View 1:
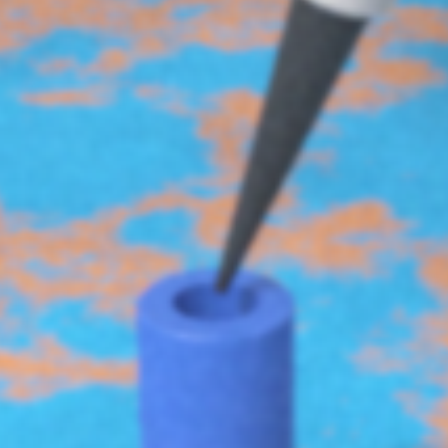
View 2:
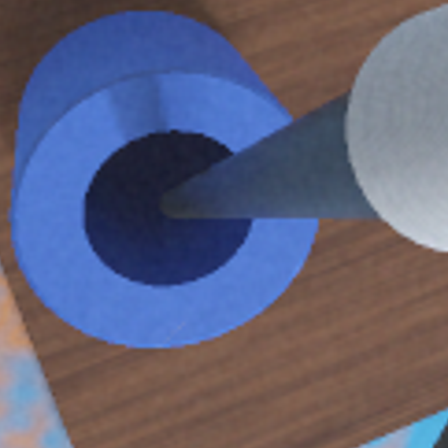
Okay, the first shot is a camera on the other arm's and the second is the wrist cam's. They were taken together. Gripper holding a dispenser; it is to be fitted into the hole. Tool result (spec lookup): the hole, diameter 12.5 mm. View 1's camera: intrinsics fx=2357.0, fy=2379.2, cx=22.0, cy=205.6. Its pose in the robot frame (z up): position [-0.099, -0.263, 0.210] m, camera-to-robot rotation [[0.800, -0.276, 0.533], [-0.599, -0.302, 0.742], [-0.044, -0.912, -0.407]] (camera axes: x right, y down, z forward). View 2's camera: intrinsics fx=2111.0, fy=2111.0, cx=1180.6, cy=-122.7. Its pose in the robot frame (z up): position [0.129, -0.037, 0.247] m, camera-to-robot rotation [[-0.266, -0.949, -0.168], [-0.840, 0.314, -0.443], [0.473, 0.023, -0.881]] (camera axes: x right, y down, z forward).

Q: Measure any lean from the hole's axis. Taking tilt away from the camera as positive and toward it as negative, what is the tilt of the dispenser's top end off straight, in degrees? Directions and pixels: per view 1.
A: -10.3°

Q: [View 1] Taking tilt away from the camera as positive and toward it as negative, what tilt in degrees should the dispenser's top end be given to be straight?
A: +10.3°

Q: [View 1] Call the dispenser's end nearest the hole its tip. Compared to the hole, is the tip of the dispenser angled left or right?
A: Left.

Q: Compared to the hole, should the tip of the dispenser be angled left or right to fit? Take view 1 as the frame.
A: Right.

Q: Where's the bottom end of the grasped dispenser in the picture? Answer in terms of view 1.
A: (220, 289)

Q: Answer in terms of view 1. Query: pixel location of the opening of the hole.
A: (215, 301)

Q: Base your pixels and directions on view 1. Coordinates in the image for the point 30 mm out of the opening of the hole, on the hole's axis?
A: (213, 102)

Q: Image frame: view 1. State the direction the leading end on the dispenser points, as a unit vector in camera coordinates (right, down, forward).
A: [-0.26, 0.79, 0.56]

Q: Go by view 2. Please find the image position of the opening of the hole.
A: (170, 208)

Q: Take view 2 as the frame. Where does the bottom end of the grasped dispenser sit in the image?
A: (175, 203)

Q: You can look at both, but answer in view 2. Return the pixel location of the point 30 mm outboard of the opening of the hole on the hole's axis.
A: (193, 279)

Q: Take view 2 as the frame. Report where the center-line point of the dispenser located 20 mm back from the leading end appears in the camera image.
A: (273, 178)

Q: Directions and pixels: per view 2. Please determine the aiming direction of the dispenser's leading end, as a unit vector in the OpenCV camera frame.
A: [-0.69, 0.20, 0.70]

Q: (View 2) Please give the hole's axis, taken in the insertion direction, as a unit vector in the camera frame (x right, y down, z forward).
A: [-0.47, -0.02, 0.88]

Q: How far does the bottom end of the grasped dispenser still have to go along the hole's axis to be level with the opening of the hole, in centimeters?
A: 0.18 cm

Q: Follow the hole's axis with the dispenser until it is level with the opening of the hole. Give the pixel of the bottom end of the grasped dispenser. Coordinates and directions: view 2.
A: (173, 199)

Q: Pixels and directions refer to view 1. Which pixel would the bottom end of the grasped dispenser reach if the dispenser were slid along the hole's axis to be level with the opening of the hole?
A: (220, 301)

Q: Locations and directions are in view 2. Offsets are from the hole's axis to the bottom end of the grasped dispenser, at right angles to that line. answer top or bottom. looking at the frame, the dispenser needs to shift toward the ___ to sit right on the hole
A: bottom

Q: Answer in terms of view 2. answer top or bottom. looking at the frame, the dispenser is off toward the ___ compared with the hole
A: top

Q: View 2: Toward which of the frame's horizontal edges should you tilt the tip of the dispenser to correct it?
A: Toward the top edge

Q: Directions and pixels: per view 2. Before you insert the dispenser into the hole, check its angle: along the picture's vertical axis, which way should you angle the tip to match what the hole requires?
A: Up
